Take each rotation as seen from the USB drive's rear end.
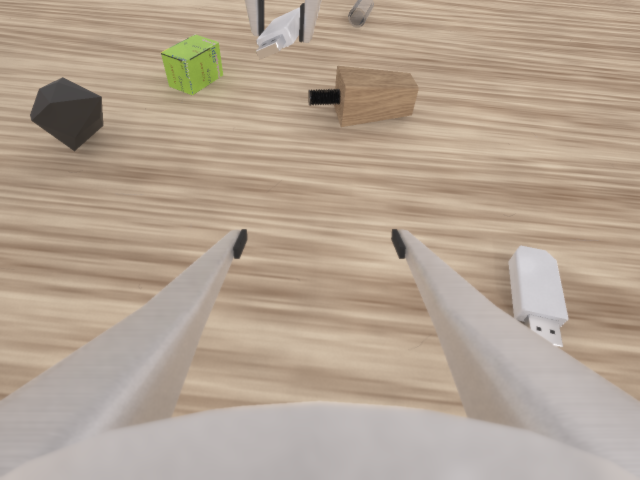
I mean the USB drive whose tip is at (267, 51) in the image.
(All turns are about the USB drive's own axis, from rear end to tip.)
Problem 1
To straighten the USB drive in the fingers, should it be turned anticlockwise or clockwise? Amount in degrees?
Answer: anticlockwise, 28°

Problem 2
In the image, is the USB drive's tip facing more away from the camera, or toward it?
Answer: toward

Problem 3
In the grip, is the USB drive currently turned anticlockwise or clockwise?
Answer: clockwise
